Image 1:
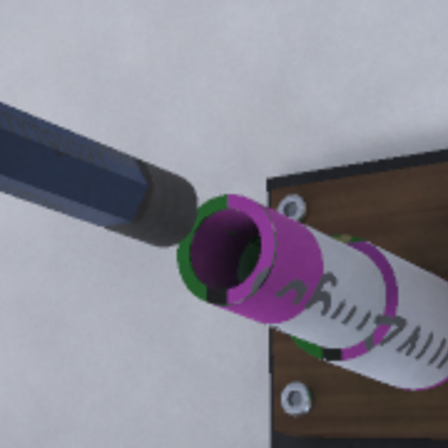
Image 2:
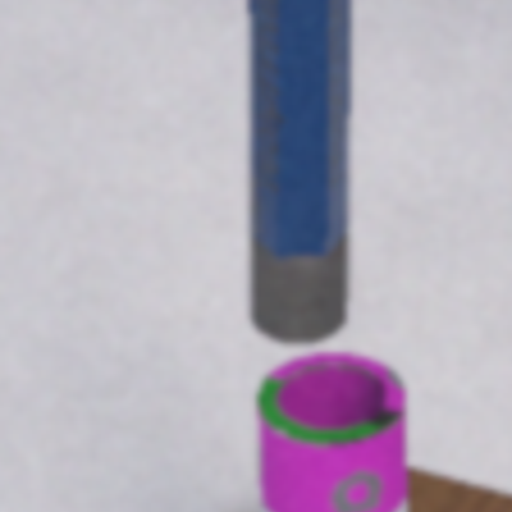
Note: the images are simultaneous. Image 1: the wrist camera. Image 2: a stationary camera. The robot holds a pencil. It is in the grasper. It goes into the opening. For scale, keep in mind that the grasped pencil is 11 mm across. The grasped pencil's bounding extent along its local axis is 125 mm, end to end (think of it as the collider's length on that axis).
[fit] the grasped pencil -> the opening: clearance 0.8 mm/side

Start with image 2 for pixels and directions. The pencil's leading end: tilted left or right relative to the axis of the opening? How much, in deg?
left, 1 degree
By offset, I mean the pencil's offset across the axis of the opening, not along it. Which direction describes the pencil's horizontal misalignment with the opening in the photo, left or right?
Left
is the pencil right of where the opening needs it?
no
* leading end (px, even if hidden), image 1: (170, 212)
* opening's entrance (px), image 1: (224, 248)
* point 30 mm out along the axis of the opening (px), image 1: (96, 193)
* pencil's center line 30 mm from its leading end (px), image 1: (32, 159)
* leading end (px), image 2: (298, 321)
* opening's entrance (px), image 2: (331, 396)
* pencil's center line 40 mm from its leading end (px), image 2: (300, 20)
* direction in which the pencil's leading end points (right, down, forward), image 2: [-0.04, 0.80, 0.60]
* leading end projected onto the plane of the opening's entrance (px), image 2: (300, 399)
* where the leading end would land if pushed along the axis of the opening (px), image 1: (213, 231)
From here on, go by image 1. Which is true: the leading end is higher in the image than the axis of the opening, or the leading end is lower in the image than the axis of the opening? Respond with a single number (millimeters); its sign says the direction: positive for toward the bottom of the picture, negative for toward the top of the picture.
-2
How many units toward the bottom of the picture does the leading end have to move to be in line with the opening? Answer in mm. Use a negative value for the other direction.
2
